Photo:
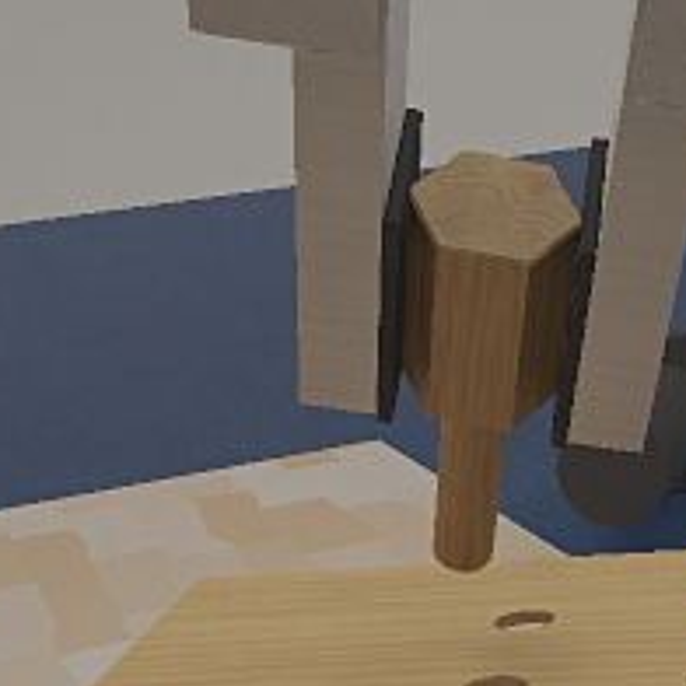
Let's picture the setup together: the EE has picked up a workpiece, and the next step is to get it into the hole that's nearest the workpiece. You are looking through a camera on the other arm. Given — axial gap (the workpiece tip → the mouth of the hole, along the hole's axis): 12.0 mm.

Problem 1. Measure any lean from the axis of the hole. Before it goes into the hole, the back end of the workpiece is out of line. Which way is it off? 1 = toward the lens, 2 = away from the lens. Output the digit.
1
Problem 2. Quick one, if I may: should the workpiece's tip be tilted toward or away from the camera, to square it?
Toward
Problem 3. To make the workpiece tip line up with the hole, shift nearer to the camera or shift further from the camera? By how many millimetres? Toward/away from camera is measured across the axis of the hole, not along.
nearer, 2 mm
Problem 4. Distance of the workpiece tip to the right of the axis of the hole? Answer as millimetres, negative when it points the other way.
-8
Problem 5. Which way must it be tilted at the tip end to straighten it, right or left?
right
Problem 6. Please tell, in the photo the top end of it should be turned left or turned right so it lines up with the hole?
left
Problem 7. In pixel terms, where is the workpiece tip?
x=462, y=549
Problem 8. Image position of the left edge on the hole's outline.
x=494, y=623
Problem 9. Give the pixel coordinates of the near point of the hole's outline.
x=526, y=630
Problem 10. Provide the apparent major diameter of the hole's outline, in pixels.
61 px
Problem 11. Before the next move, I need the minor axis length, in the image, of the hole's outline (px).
19 px
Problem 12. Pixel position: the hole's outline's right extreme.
x=554, y=616
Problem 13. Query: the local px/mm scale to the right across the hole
6.2
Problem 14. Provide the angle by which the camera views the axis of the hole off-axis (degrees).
72°
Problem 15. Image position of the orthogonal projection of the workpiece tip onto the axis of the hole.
x=516, y=547
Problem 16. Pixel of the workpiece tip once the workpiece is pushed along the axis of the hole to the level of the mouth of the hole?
x=472, y=621
